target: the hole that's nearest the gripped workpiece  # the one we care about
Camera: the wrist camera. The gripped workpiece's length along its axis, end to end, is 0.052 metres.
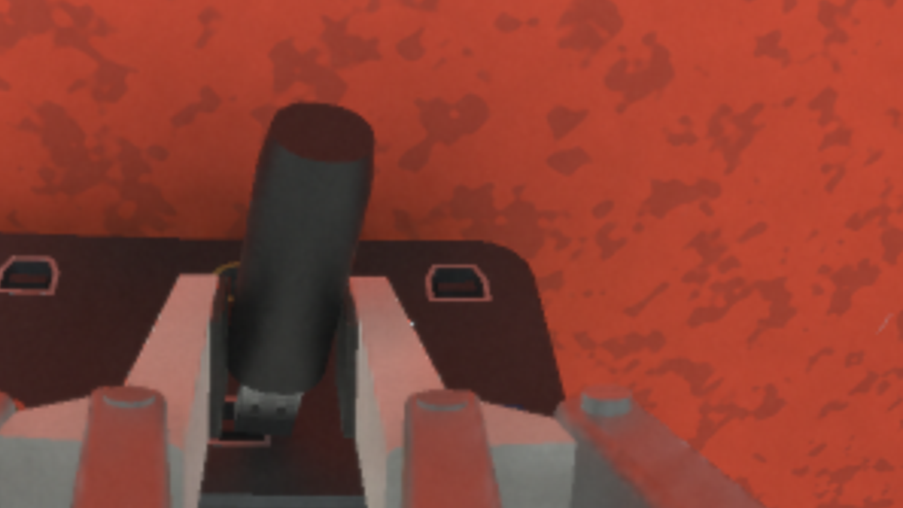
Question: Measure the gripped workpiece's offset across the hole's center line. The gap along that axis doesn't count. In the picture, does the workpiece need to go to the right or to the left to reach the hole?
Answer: It needs to go to the left.

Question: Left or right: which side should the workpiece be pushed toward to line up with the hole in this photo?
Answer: left

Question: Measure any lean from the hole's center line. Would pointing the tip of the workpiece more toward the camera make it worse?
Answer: No

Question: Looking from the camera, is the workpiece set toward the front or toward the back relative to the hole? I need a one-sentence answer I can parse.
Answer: It is set toward the front.

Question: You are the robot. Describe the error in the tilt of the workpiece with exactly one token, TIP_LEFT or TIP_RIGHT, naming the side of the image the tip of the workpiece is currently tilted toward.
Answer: TIP_LEFT

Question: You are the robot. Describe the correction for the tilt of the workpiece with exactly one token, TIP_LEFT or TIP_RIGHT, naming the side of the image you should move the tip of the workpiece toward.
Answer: TIP_RIGHT
